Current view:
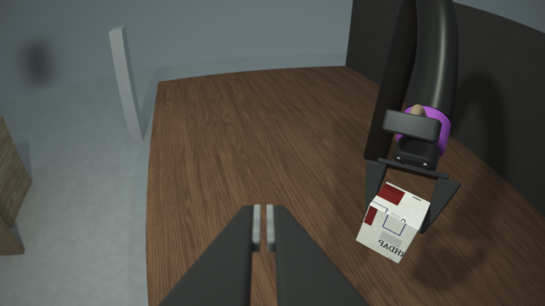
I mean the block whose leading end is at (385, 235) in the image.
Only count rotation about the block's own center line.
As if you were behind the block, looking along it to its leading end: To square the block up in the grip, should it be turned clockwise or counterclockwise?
clockwise
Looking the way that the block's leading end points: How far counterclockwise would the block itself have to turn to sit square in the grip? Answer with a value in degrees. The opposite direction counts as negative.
-13
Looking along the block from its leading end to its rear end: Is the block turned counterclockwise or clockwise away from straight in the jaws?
clockwise
